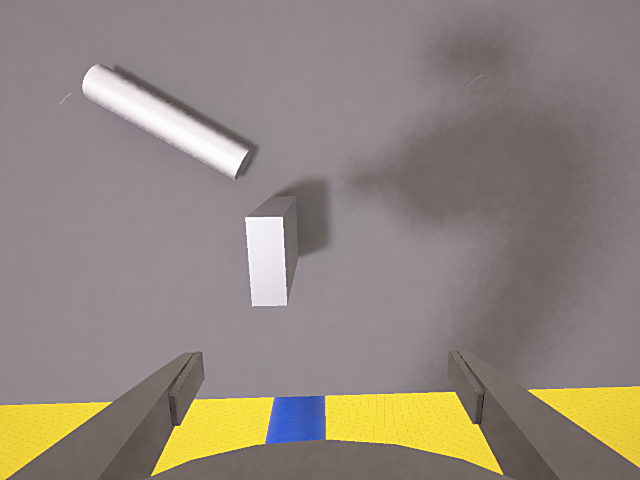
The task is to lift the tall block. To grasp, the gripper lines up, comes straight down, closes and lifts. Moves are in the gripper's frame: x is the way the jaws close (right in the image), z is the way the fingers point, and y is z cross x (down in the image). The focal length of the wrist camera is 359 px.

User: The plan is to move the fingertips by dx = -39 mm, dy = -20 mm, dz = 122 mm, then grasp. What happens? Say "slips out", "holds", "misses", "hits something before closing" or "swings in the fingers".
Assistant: misses

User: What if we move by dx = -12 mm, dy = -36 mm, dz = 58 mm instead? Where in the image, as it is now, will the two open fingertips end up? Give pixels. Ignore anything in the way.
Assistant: (211, 229) and (387, 227)

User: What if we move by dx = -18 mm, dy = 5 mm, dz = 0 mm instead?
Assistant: (154, 378) and (394, 376)

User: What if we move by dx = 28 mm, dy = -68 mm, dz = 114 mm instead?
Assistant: (300, 158) and (438, 156)

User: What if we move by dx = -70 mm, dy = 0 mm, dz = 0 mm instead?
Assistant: (4, 366) and (245, 364)

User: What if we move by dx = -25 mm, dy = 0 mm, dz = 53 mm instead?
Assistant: (187, 303) and (359, 302)

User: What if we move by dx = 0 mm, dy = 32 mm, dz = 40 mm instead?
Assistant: (237, 376) and (413, 375)

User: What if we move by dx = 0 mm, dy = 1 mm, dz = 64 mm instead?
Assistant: (243, 296) and (405, 294)

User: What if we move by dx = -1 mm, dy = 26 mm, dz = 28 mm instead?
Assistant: (228, 381) and (419, 380)
